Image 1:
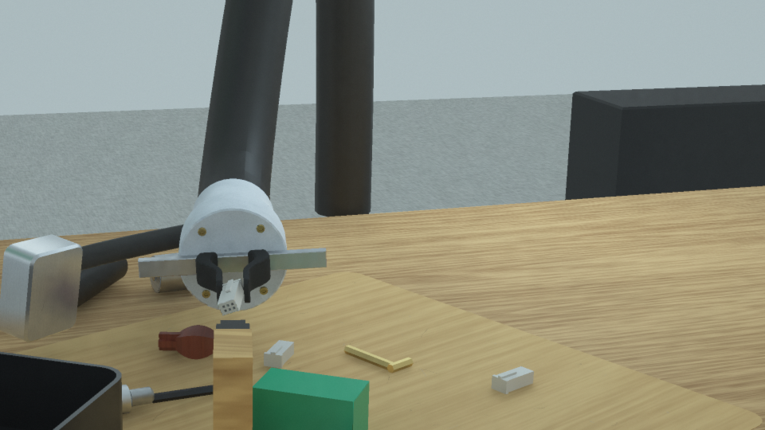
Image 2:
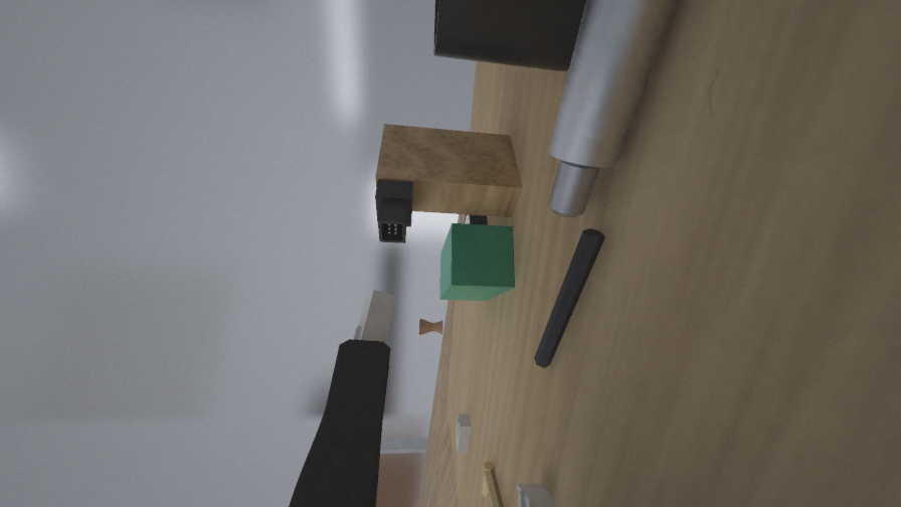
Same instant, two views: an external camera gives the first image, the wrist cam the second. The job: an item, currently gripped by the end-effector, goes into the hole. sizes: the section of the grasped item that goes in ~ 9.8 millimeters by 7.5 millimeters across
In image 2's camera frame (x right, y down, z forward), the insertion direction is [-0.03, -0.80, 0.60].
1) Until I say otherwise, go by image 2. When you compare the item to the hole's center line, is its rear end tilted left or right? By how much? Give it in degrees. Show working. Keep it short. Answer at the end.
Tip at (380, 297)
10 mm back along its center line: (373, 326)
If it were straight, that would be at (377, 325)
The difference has a component of 3.8 px left
At about 3.24 px/mm, that's 3.8 / 3.24 = 1.2 mm
Its rear end leans asin(1.2 / 10) = 7° that way, so its tip points right
=> left, 7°

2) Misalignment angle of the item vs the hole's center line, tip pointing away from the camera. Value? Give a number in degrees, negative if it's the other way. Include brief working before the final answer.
If it were straight, the item would be seen about 61° from end-on
It's seen about 70° from end-on
Its rear end leans 70 - 61 = 9° away from the camera, so its tip points toward the camera
=> -9

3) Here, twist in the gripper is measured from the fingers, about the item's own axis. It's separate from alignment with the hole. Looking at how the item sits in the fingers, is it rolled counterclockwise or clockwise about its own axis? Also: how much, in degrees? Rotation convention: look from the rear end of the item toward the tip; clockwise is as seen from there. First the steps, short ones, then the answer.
Across its tip, its midline runs from (369, 293) to (391, 300)
Square in the fingers, that would run from (369, 295) to (391, 299)
So it's rolled about 19° clockwise
=> clockwise, 19°

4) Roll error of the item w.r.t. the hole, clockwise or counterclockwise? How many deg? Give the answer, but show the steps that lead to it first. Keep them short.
Across its tip, its midline runs from (369, 293) to (391, 300)
Matched to the hole, that would run from (369, 295) to (391, 298)
So it's rolled about 22° clockwise
=> clockwise, 22°

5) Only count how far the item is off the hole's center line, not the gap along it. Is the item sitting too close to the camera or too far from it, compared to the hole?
Too close

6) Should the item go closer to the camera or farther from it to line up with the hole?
Farther
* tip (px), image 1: (228, 307)
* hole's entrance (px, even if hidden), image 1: (232, 329)
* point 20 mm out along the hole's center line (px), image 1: (232, 316)
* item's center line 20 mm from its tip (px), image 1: (233, 291)
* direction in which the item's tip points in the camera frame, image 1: [-0.02, 0.38, -0.92]
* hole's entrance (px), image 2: (392, 232)
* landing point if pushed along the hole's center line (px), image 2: (388, 228)
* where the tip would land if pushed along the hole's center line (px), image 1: (228, 326)

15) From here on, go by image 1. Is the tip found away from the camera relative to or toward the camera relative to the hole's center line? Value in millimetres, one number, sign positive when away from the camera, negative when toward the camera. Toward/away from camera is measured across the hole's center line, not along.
-1.5

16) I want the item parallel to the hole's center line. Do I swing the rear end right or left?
left

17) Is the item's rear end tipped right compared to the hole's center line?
yes

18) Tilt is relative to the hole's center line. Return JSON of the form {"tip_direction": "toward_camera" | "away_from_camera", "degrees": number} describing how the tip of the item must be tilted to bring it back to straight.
{"tip_direction": "toward_camera", "degrees": 8}
